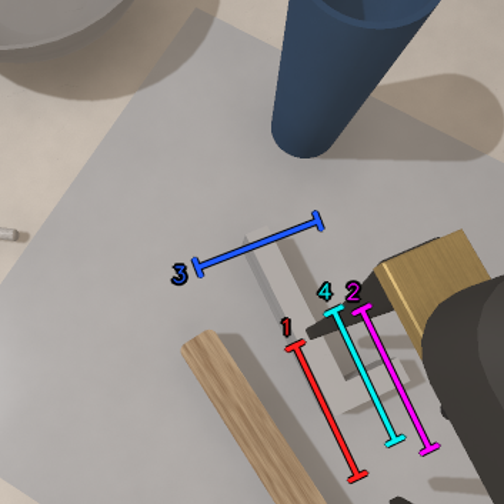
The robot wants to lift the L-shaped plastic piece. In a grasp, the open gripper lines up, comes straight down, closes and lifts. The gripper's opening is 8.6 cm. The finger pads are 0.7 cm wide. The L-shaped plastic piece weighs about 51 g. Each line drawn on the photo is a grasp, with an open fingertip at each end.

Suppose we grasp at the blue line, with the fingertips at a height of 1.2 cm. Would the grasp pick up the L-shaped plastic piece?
Yes.
